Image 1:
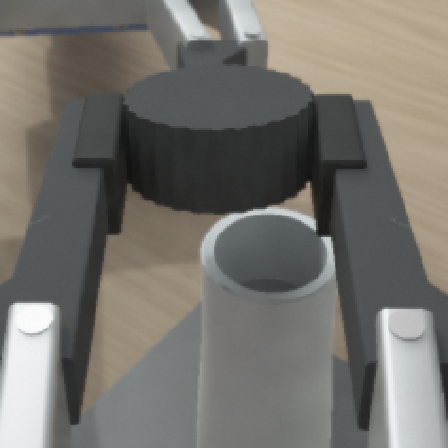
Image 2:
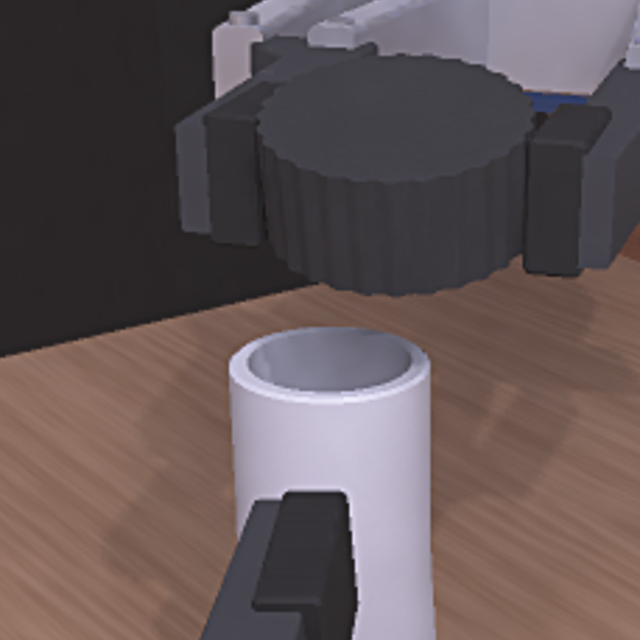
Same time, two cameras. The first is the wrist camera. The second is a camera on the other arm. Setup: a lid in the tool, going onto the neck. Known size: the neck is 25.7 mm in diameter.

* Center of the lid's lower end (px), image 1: [219, 172]
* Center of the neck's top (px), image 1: [270, 251]
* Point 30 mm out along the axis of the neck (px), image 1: [275, 120]
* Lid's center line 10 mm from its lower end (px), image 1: [217, 119]
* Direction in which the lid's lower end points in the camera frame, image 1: [0.04, 0.95, 0.32]
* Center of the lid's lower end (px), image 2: [401, 223]
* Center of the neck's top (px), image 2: [330, 360]
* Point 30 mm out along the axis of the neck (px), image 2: [324, 127]
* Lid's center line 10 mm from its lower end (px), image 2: [398, 150]
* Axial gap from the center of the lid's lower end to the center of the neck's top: 18.9 mm
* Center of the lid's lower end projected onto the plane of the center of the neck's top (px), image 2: [402, 367]
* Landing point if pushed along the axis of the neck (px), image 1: [219, 251]
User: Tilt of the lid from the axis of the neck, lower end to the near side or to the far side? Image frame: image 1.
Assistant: Near side
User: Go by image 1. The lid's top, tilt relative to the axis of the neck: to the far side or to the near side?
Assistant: Far side
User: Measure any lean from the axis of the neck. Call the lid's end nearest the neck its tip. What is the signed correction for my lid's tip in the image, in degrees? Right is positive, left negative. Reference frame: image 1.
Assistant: -2°
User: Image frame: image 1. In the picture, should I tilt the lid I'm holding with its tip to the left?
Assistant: Yes
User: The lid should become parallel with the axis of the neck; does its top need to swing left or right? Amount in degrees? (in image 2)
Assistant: Right, 3 deg
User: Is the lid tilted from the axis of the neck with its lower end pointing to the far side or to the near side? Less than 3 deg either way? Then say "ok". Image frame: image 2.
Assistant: Far side
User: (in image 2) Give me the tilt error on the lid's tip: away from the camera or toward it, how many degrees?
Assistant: Away from the camera, 14°
